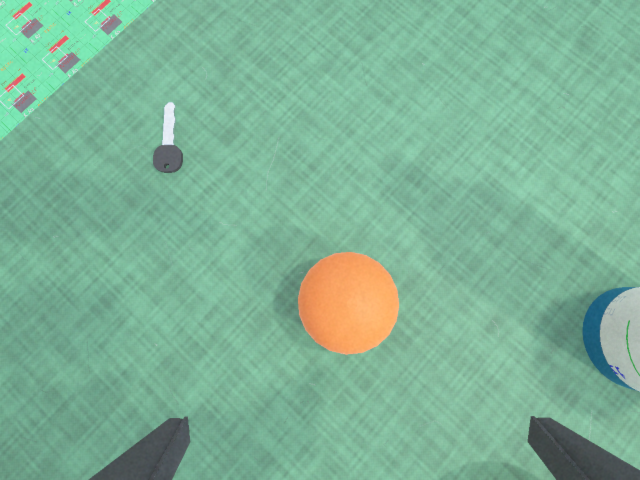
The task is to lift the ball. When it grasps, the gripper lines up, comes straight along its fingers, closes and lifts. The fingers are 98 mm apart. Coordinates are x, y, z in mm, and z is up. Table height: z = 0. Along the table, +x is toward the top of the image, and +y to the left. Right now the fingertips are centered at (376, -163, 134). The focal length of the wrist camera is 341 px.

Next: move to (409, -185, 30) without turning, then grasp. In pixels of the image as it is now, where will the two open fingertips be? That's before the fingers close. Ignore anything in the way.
(294, 302) and (456, 301)

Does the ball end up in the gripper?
Yes.
